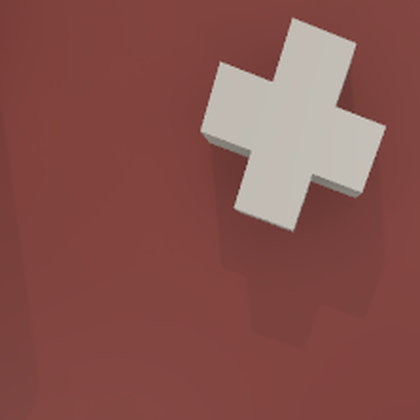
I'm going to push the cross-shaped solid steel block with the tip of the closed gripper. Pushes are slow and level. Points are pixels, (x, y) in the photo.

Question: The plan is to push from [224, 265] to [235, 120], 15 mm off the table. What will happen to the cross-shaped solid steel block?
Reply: It slides, and turns clockwise by about 35° (seen from above).
